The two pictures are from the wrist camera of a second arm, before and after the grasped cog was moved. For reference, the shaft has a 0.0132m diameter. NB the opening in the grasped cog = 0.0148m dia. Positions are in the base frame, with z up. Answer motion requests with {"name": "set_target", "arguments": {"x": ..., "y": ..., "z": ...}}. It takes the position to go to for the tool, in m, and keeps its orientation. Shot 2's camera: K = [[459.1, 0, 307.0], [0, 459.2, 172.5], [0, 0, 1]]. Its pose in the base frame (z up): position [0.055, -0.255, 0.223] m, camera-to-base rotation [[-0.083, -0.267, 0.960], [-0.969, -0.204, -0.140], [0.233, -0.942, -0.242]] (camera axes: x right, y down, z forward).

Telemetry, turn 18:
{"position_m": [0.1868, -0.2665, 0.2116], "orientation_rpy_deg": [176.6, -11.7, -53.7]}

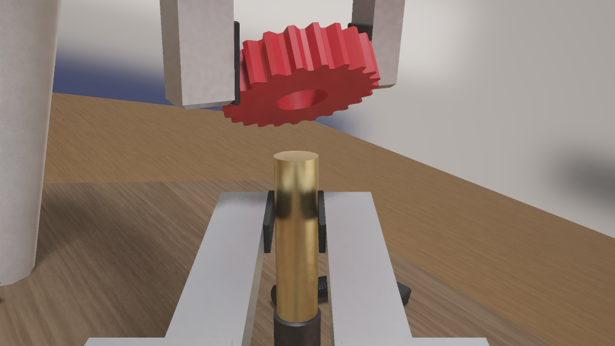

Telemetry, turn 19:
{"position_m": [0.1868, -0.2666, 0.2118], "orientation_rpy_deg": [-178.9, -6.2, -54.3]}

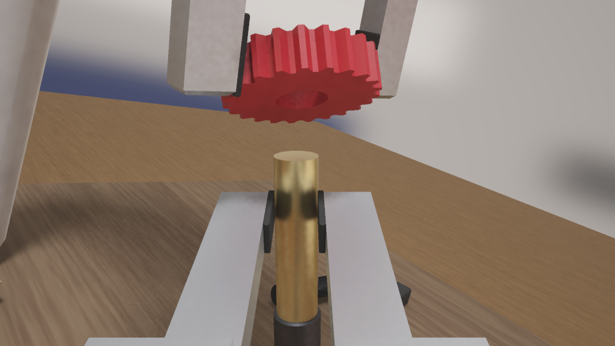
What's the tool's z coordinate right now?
0.2118
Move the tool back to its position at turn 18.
{"name": "set_target", "arguments": {"x": 0.1868, "y": -0.2665, "z": 0.2116}}
